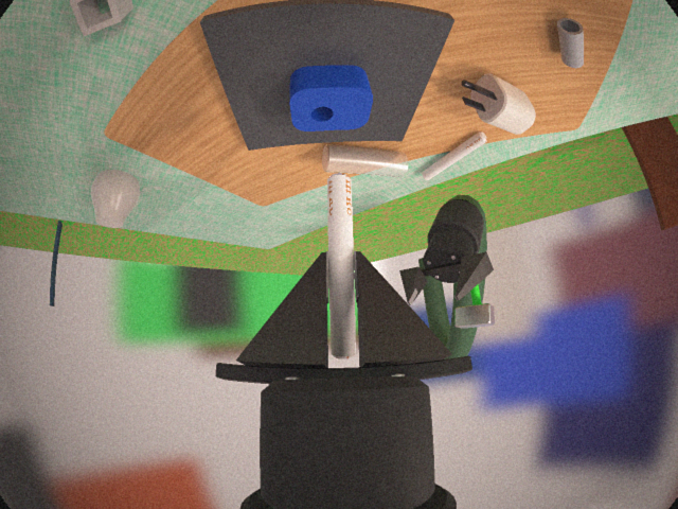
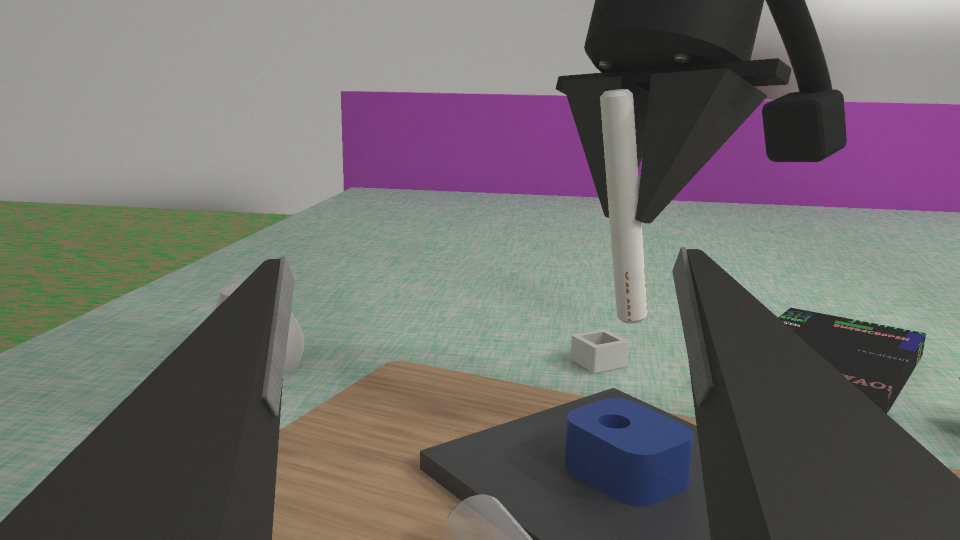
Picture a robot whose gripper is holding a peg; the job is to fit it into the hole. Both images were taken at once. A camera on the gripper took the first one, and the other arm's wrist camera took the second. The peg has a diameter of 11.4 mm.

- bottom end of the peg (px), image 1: (339, 176)
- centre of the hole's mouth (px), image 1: (322, 114)
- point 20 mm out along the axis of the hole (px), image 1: (324, 140)
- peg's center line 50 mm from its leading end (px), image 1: (341, 280)
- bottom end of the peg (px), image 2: (632, 319)
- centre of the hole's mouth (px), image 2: (614, 421)
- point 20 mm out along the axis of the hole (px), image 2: (617, 374)
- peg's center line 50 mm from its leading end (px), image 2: (623, 189)
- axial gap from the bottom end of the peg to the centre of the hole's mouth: 43.5 mm
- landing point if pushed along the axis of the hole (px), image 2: (625, 425)
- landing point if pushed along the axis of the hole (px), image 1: (331, 112)
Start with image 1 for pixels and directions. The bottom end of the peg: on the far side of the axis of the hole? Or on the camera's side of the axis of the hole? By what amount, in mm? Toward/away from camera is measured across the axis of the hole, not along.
camera's side, 0.4 mm
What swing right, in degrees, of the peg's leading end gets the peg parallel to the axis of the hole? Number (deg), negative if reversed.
-4.8
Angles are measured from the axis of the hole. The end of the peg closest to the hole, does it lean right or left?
It leans right.
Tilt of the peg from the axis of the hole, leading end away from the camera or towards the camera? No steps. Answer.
towards
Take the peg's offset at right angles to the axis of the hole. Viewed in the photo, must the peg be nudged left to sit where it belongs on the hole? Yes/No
Yes
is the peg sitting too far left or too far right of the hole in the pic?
too far right
